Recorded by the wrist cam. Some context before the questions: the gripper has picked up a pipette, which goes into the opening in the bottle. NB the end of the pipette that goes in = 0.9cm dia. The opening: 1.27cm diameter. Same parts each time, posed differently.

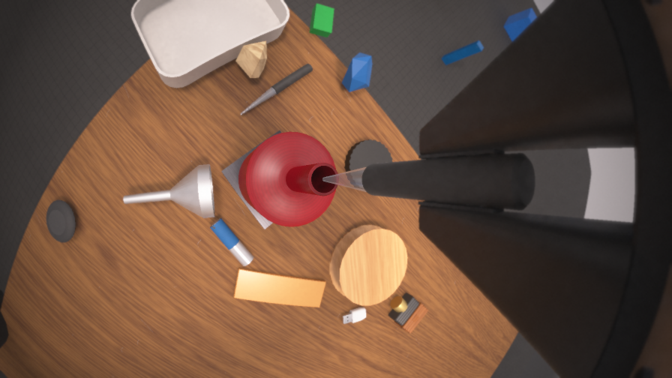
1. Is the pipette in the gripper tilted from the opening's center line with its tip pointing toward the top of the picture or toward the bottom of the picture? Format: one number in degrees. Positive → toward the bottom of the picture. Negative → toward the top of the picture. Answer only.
0.0
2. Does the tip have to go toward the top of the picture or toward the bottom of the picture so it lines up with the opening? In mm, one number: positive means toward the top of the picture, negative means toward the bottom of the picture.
0.0
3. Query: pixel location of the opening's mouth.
(324, 179)
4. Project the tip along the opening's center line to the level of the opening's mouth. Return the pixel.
(324, 179)
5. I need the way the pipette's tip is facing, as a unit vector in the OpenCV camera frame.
[-0.42, -0.04, 0.90]
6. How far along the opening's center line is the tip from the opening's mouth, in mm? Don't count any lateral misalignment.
0.2 mm

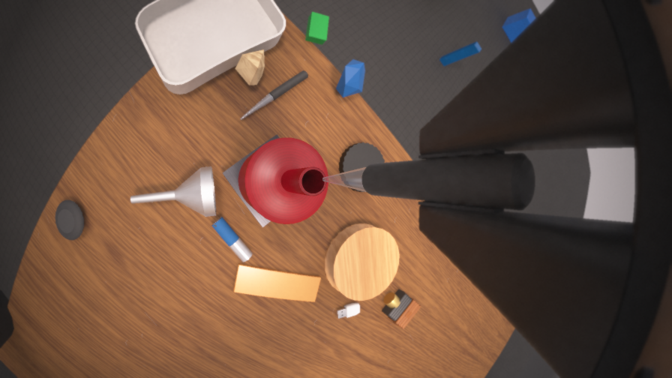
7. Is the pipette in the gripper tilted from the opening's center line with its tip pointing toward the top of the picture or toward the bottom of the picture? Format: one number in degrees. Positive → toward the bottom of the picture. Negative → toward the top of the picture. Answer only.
0.0
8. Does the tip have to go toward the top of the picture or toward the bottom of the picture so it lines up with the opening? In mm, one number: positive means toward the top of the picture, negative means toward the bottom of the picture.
-1.1
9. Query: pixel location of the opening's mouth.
(313, 181)
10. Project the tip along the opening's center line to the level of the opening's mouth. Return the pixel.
(311, 179)
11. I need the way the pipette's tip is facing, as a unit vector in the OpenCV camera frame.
[-0.42, -0.04, 0.90]
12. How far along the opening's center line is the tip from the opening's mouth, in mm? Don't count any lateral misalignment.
17.2 mm

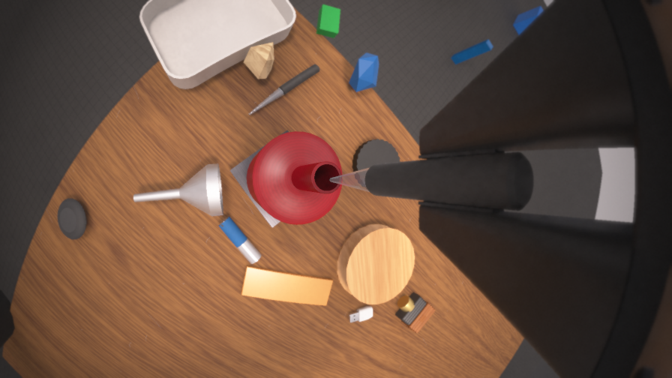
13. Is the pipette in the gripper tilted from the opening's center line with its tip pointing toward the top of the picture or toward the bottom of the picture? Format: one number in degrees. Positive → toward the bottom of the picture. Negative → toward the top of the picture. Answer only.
0.2
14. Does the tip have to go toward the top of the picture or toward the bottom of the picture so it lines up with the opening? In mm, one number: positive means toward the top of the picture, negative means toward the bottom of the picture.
1.1
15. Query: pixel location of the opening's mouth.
(327, 177)
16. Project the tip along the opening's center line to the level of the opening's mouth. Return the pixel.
(329, 179)
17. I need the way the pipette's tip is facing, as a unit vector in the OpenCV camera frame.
[-0.37, -0.03, 0.93]
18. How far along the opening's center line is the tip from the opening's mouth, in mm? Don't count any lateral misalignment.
2.1 mm

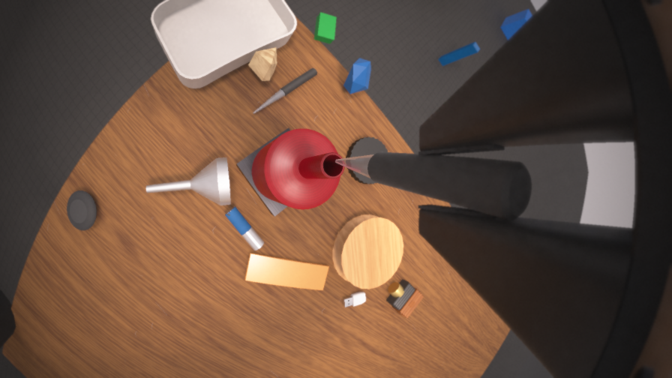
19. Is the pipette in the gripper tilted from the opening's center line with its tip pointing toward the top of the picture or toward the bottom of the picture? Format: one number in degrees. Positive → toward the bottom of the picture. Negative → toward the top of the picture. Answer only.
-5.5
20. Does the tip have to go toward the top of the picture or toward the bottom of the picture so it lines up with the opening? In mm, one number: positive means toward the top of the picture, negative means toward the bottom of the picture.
-2.0
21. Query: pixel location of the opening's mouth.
(333, 165)
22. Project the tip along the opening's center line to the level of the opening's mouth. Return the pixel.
(316, 164)
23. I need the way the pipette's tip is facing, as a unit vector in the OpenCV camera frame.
[-0.33, -0.15, 0.93]
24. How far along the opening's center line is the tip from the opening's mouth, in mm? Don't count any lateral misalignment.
26.5 mm

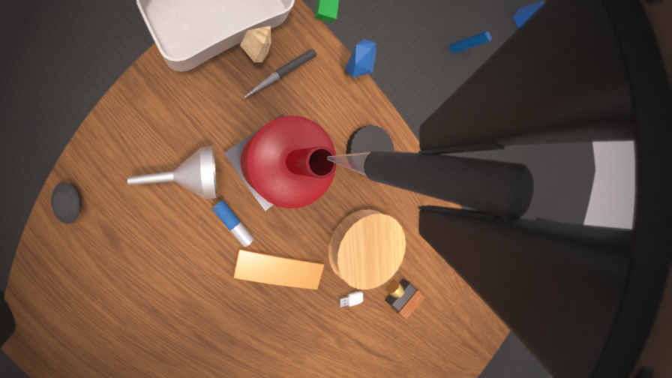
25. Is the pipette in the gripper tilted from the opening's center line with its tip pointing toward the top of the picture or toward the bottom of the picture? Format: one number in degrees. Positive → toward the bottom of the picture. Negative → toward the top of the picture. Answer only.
-3.7
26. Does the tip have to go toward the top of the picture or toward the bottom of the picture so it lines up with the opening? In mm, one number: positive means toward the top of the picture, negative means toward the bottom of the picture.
-1.9
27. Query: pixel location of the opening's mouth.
(321, 162)
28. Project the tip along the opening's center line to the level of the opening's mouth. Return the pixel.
(325, 158)
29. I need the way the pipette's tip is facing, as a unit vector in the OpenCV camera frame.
[-0.39, -0.16, 0.90]
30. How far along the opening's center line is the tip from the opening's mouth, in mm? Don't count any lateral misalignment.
4.4 mm

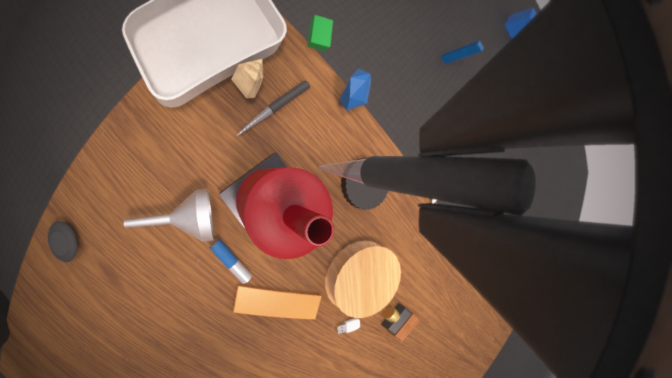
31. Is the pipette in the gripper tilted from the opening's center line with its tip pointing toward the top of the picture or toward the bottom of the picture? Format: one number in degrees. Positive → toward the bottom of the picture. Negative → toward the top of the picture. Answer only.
-1.9
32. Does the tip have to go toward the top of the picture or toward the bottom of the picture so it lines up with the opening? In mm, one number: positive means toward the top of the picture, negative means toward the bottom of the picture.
-28.9
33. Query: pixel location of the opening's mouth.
(320, 231)
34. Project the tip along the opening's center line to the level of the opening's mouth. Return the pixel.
(318, 167)
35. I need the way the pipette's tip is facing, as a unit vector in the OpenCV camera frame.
[-0.45, -0.11, 0.89]
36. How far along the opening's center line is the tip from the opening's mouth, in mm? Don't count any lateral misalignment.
2.7 mm

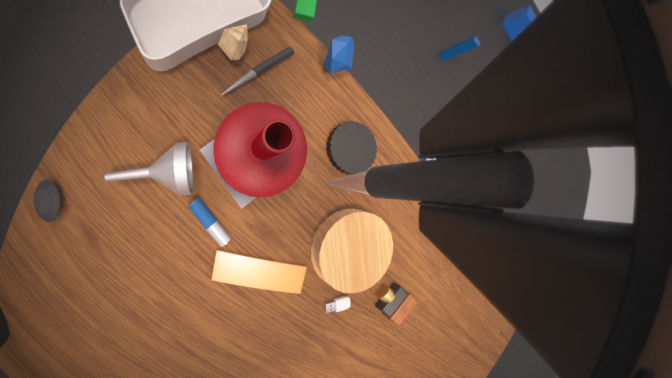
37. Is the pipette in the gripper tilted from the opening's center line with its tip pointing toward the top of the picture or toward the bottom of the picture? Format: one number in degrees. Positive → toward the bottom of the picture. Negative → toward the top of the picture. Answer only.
1.9
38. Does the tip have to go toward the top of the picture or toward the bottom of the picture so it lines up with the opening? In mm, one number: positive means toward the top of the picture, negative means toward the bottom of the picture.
26.3
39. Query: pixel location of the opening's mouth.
(278, 135)
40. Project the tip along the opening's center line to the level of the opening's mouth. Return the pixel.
(327, 183)
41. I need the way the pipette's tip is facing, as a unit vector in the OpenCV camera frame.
[-0.38, -0.01, 0.92]
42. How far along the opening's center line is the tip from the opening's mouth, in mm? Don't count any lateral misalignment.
3.6 mm

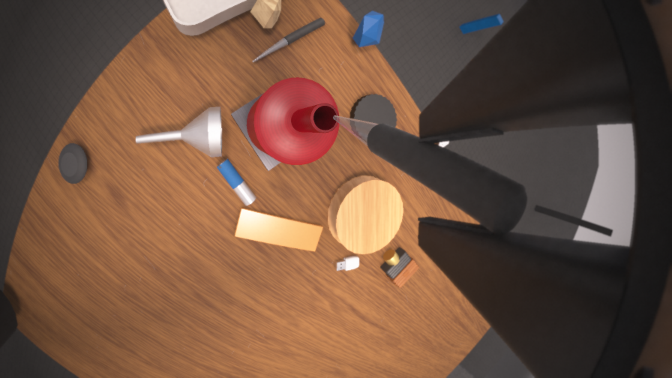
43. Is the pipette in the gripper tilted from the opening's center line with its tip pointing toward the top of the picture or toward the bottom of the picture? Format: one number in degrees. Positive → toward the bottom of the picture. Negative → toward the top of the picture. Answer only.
-11.0
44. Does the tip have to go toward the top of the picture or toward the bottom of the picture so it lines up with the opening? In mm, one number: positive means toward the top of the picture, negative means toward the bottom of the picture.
0.2
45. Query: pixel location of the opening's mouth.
(325, 117)
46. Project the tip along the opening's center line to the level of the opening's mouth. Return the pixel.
(323, 118)
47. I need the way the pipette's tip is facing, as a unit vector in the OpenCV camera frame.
[-0.35, -0.40, 0.84]
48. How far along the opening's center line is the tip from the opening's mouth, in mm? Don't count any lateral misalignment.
14.3 mm
